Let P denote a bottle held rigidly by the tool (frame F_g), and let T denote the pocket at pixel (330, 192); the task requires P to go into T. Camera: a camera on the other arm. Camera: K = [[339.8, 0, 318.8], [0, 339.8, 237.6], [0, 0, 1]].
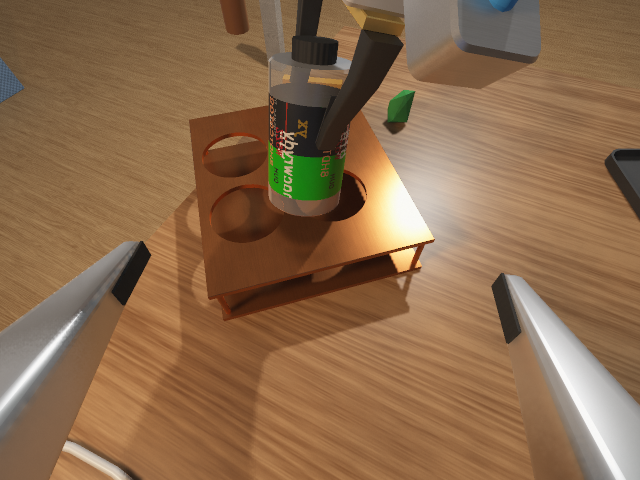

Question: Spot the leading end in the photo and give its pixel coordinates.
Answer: (304, 198)
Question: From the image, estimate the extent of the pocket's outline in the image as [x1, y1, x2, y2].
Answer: [295, 167, 366, 221]
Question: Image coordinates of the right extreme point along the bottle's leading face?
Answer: (336, 200)
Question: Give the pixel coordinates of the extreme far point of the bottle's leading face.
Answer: (303, 182)
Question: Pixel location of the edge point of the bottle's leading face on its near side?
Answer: (304, 216)
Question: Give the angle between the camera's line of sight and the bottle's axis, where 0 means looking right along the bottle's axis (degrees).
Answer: 59°
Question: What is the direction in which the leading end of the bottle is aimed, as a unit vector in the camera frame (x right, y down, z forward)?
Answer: [-0.09, 0.79, 0.61]
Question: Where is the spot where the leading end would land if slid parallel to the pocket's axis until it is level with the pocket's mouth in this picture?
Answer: (304, 206)
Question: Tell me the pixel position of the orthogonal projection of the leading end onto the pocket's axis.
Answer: (330, 184)
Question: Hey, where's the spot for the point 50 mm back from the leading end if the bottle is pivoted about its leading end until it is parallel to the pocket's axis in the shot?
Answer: (300, 152)
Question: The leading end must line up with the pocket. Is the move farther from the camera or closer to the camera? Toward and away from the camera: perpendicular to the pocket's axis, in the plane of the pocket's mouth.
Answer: farther
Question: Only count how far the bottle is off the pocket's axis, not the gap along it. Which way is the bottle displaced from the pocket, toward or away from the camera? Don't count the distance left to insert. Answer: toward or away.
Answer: toward
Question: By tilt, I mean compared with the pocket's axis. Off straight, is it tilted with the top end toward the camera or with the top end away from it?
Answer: Top away
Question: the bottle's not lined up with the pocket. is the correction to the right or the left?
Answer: to the right
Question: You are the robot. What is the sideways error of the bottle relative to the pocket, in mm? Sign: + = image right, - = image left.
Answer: -23.0 mm
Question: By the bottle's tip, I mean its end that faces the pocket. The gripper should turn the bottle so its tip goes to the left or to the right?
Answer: So the tip goes to the right.
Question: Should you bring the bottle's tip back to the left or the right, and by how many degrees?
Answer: The right, 6°
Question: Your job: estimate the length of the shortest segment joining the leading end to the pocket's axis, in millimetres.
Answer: 27.6 mm
